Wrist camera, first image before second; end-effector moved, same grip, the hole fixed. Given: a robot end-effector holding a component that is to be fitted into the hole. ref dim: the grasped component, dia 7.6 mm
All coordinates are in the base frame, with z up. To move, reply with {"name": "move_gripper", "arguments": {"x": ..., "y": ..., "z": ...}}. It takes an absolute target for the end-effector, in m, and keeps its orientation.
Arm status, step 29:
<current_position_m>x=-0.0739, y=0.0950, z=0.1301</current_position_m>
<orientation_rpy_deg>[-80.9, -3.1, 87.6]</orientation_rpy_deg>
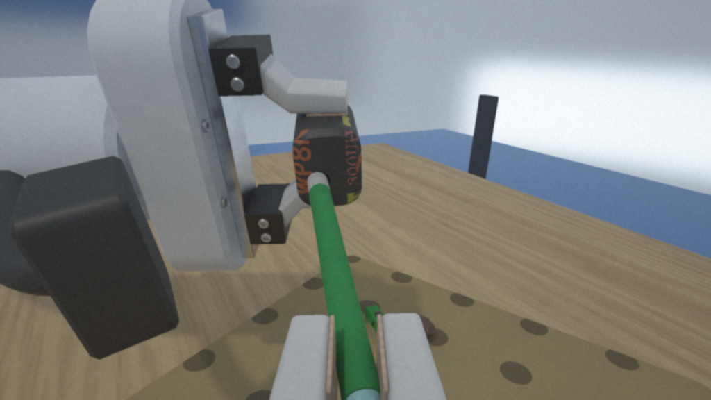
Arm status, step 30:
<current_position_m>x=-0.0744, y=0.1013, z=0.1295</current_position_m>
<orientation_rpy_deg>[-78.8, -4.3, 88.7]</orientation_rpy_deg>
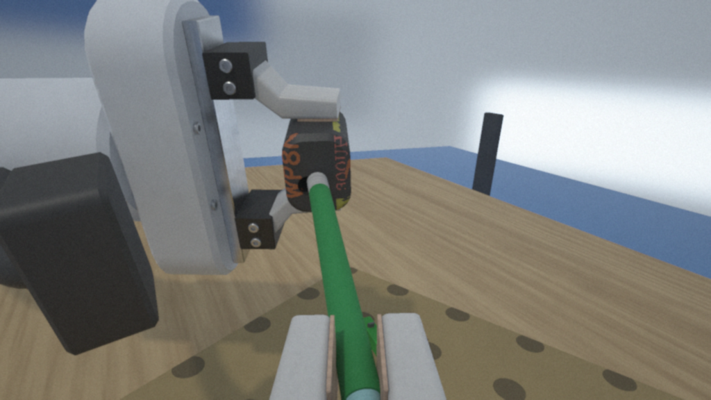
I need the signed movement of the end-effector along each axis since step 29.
x=-0.0005, y=0.0063, z=-0.0006

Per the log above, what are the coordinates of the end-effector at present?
x=-0.0744, y=0.1013, z=0.1295
